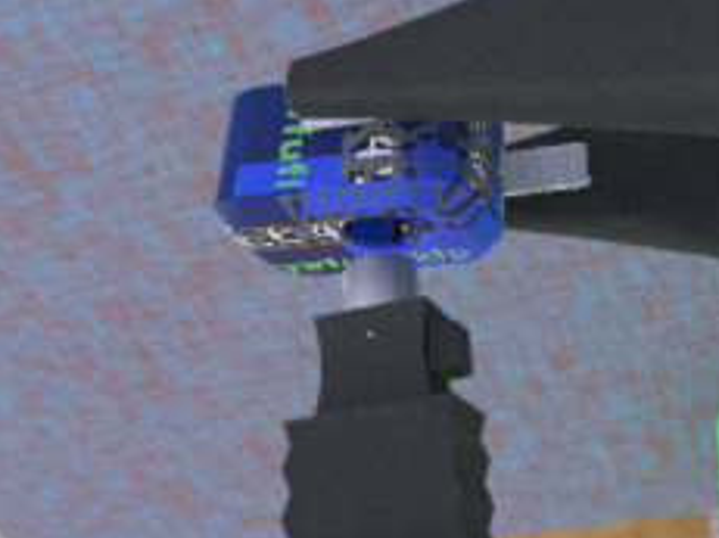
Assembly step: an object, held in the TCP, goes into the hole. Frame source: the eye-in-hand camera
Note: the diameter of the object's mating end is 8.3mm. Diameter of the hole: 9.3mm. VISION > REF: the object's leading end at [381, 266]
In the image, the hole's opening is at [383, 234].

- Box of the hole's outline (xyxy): [342, 218, 424, 248]
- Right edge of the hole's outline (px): [424, 236]
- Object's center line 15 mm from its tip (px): [387, 404]
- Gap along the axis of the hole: 3.3 mm
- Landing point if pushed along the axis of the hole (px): [383, 238]
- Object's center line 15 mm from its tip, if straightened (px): [370, 405]
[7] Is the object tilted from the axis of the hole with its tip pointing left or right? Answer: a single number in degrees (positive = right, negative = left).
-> -7
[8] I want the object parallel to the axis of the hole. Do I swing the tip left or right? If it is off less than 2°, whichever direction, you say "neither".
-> Right
